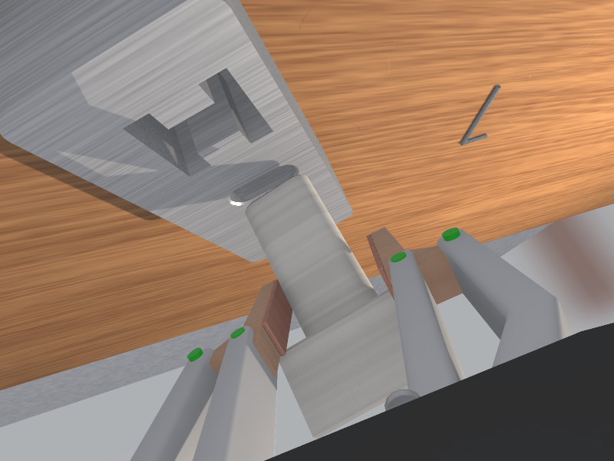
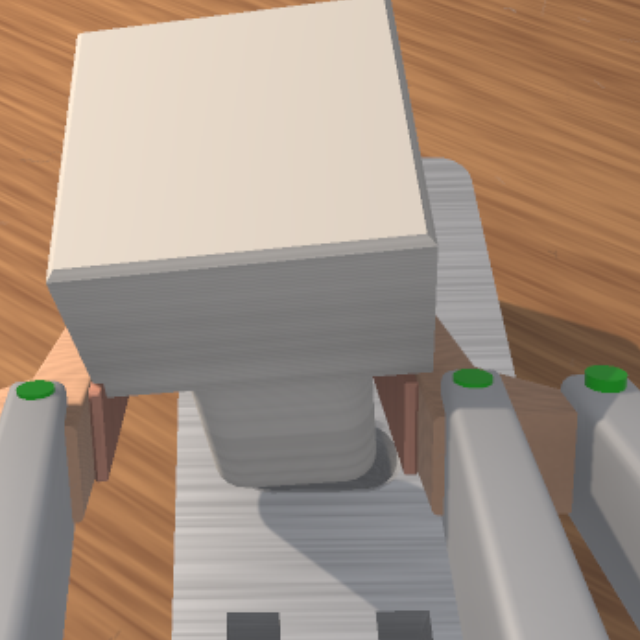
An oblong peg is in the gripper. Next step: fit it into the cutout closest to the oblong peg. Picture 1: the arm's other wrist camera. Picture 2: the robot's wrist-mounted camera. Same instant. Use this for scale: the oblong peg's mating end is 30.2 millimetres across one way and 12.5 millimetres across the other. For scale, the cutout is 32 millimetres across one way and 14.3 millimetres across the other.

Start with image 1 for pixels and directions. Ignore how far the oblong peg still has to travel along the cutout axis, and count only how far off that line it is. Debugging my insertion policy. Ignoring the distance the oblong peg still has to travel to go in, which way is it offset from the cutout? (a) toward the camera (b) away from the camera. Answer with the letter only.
a
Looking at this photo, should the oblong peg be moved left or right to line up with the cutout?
It should be moved left.
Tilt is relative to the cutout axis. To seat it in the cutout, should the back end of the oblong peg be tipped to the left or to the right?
left
